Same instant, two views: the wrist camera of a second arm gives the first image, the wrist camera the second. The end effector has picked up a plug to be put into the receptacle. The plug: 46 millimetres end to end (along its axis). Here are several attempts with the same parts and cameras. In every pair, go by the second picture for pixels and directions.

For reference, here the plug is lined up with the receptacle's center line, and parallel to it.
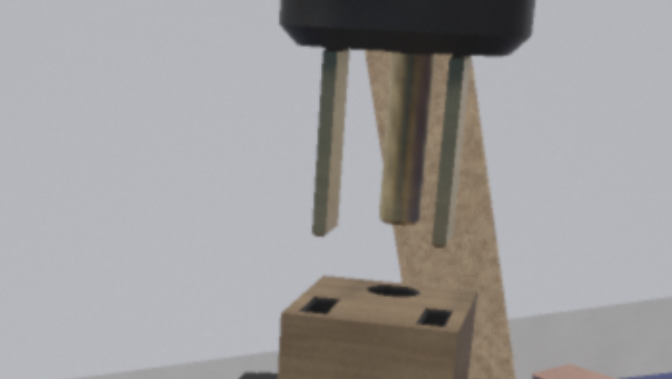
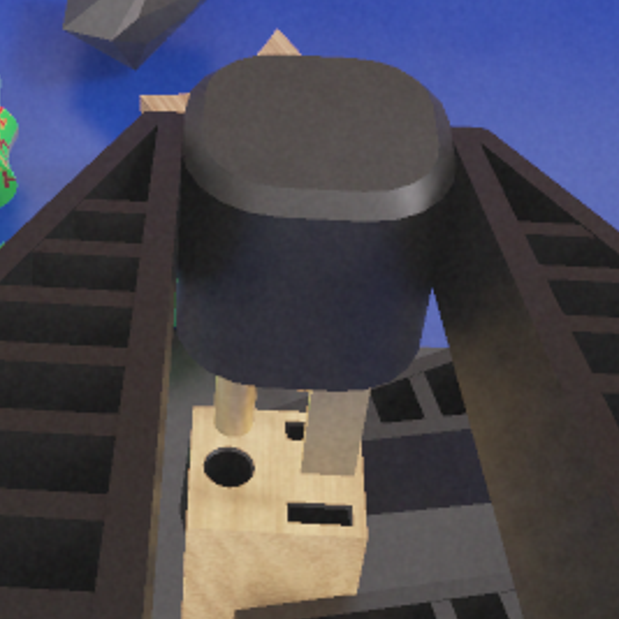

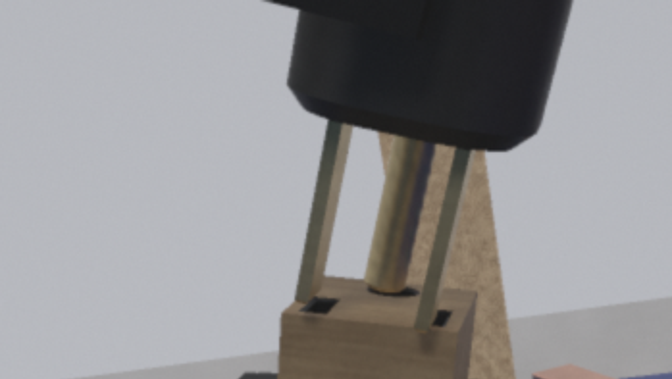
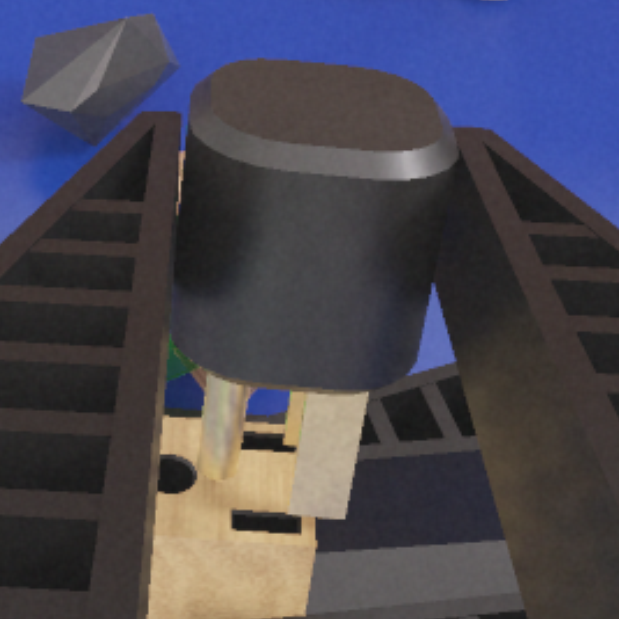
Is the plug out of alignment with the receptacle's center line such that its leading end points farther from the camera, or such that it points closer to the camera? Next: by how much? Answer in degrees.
Closer, 8°
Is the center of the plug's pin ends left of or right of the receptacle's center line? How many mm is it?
Right, 5 mm
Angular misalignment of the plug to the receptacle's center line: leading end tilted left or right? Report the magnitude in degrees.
Left, 1°
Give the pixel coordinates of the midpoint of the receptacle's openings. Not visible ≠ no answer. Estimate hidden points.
[220, 477]
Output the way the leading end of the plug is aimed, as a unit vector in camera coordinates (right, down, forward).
[-0.09, 0.88, 0.47]
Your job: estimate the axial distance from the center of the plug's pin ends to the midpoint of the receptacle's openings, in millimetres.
1 mm

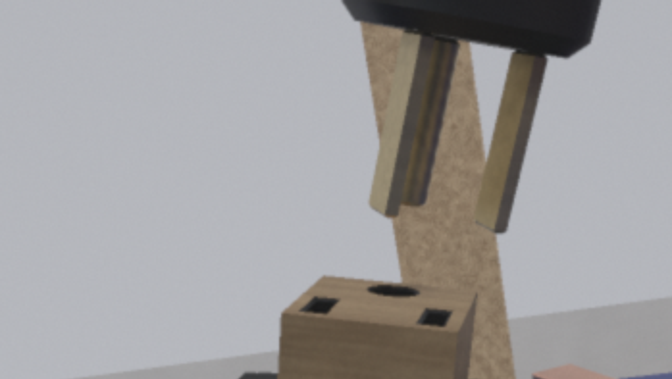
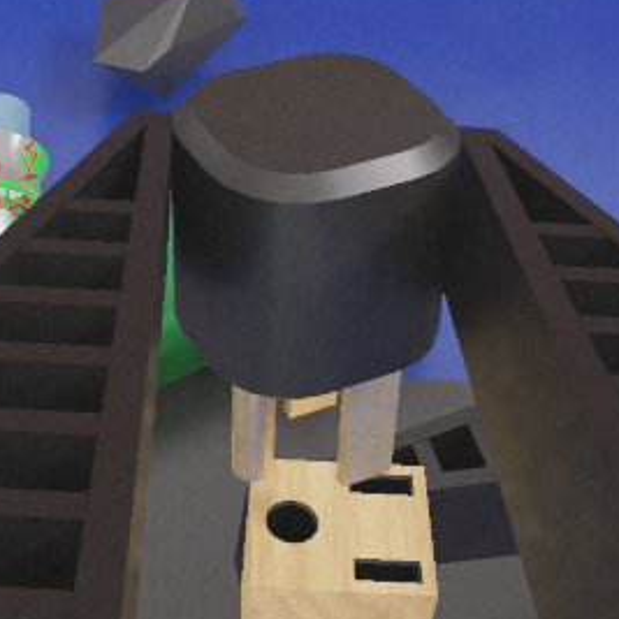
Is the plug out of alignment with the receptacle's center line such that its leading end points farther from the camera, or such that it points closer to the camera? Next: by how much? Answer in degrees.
Closer, 6°
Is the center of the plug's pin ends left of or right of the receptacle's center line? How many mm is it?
Left, 6 mm
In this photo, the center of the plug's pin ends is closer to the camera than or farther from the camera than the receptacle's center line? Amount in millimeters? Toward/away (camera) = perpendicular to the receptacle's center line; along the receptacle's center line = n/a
Farther, 2 mm
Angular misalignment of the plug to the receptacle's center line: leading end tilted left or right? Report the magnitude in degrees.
Right, 3°
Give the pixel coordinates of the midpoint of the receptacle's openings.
[341, 524]
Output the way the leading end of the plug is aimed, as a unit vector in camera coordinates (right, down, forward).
[0.01, 0.82, 0.57]
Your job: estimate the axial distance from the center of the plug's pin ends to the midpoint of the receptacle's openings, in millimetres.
9 mm

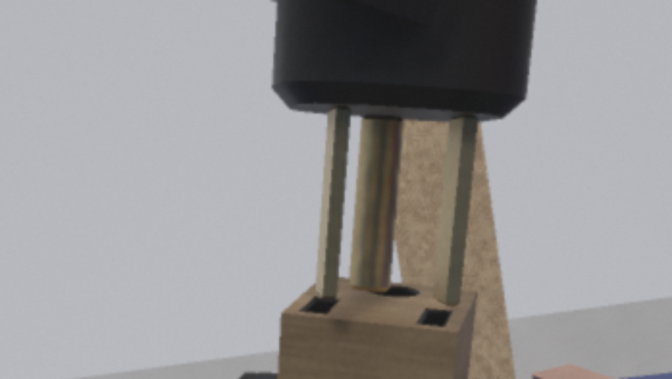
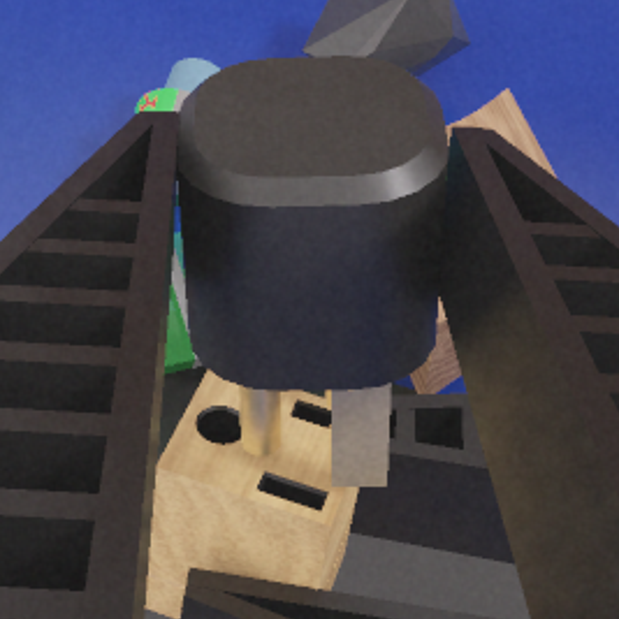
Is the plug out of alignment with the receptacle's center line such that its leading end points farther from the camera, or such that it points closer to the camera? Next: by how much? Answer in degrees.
0°
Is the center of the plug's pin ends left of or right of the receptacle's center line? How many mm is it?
Right, 5 mm
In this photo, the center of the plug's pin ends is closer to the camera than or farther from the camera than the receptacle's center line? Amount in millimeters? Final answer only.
Closer, 1 mm
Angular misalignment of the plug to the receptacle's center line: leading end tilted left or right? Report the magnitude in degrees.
Right, 7°
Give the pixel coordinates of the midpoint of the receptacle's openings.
[267, 439]
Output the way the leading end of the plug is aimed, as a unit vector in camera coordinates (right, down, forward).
[0.07, 0.79, 0.61]
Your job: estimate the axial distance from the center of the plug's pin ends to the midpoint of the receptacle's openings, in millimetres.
2 mm

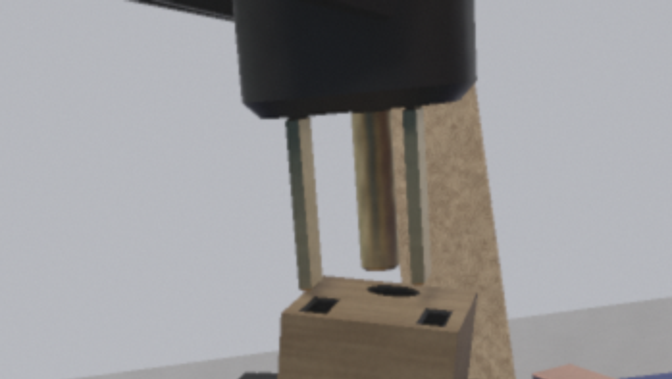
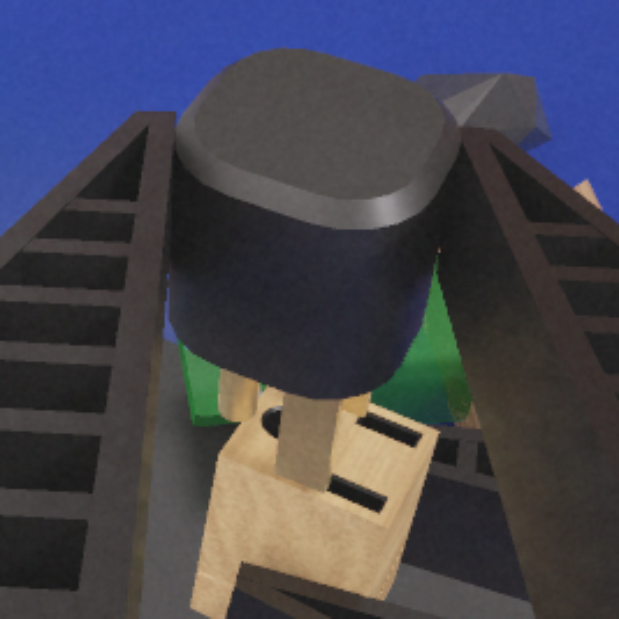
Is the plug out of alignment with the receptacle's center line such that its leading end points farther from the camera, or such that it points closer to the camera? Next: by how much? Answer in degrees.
Farther, 8°
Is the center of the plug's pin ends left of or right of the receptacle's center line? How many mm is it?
Left, 6 mm
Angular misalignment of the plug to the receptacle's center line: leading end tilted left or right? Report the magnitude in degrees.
Right, 3°
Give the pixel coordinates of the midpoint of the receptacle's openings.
[331, 442]
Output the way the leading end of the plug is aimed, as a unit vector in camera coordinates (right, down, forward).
[-0.03, 0.74, 0.67]
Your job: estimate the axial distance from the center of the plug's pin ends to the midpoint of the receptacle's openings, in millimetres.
1 mm

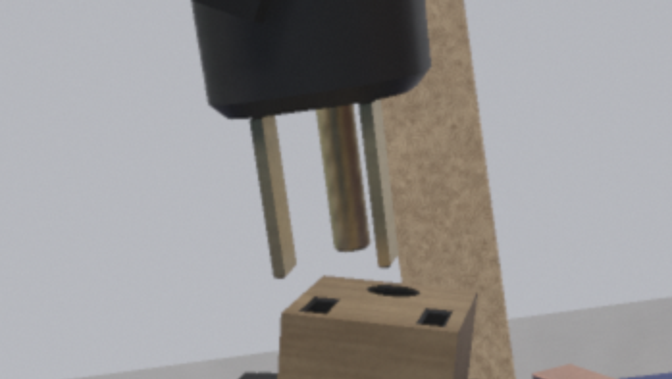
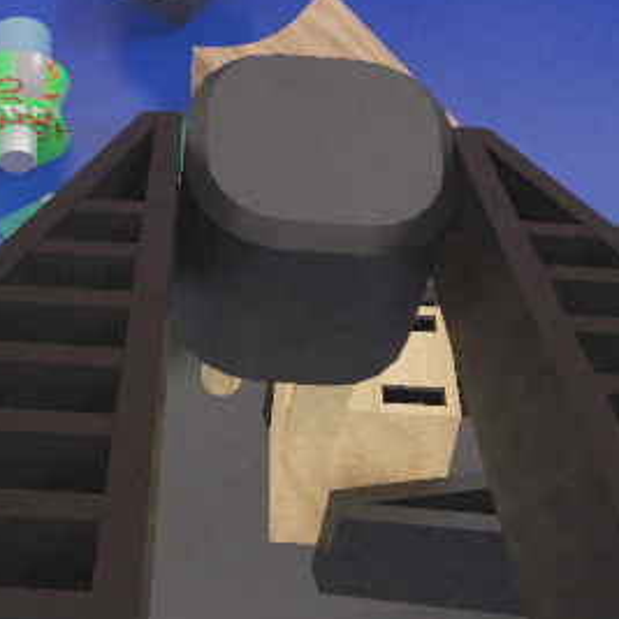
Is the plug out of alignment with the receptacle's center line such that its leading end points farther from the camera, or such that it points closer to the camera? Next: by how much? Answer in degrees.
Farther, 11°
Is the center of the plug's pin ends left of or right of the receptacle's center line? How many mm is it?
Left, 12 mm
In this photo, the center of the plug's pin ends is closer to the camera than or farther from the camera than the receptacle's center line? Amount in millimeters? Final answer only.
Closer, 9 mm
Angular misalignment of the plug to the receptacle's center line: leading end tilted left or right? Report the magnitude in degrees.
Left, 4°
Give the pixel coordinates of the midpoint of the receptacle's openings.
[369, 355]
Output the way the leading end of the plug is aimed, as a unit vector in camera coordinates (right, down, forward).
[-0.06, 0.60, 0.79]
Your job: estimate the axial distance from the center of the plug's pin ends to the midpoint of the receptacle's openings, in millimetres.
2 mm
